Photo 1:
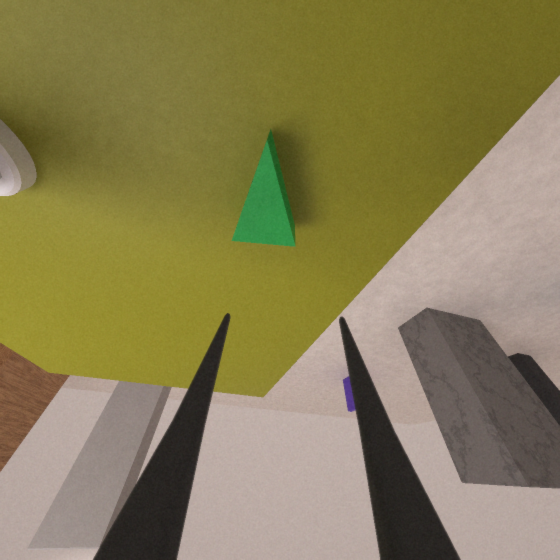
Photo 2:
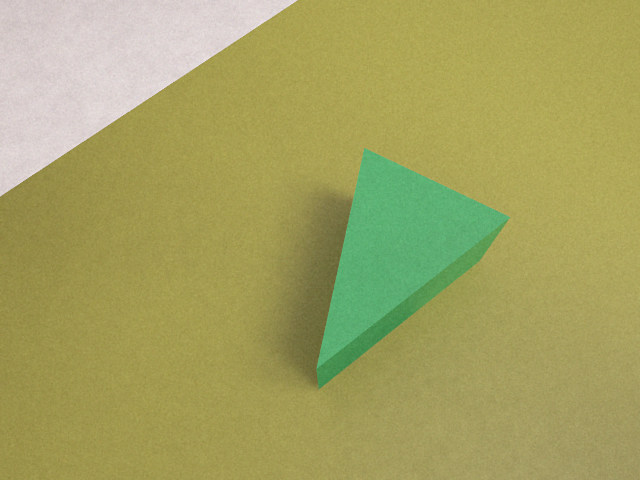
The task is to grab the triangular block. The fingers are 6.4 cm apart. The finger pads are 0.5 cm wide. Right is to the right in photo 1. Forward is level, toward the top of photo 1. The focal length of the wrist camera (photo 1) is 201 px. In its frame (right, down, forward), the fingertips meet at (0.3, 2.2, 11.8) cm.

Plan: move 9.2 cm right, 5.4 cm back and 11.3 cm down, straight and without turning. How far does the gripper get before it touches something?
All the way

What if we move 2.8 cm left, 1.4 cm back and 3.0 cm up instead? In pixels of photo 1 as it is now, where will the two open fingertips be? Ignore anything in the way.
(171, 374) and (289, 379)

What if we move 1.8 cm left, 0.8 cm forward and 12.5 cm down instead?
(236, 203) and (301, 204)
